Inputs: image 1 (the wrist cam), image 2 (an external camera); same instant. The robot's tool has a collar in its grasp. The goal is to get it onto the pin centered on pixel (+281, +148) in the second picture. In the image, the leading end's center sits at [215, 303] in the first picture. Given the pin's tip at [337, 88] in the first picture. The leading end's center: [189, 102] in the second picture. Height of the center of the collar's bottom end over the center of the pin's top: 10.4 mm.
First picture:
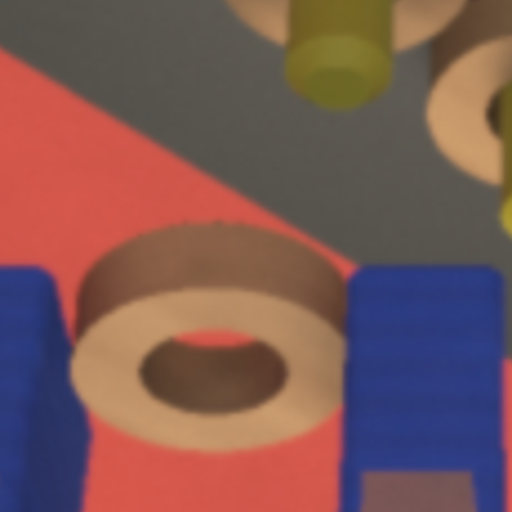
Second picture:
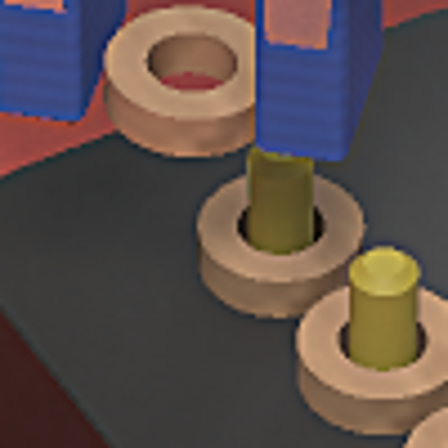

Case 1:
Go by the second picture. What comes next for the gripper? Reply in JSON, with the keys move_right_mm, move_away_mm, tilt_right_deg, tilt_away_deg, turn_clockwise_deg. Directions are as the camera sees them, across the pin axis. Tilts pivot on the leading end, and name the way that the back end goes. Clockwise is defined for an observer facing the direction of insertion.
{"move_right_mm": 8.6, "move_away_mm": 5.3, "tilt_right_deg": -3, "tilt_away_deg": 1, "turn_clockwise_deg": 0}
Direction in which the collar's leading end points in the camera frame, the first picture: [-0.05, -0.77, 0.64]
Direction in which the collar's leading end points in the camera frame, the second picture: [-0.07, 0.80, 0.60]
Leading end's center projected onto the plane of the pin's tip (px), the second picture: [191, 185]
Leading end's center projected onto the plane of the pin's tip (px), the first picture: [228, 166]
